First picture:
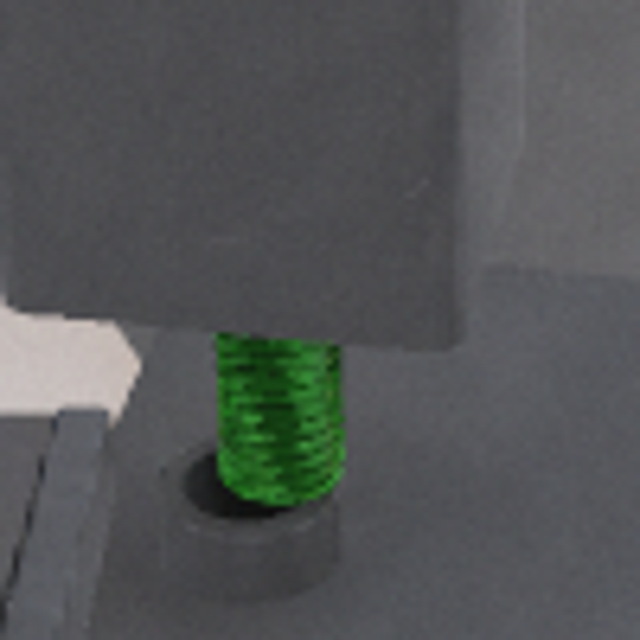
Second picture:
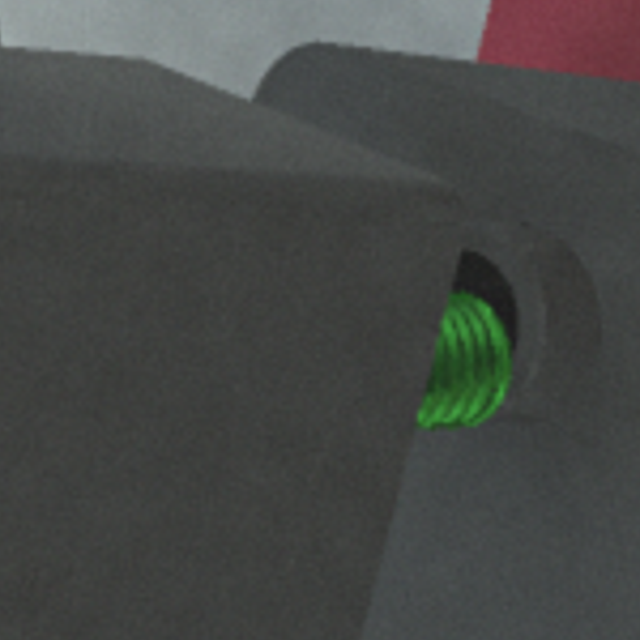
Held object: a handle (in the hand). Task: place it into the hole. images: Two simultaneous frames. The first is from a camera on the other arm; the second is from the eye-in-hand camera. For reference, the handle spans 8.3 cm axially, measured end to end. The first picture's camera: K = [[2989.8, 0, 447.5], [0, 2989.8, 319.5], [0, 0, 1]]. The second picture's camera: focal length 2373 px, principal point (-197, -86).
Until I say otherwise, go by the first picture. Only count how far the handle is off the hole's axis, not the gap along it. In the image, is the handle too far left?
No
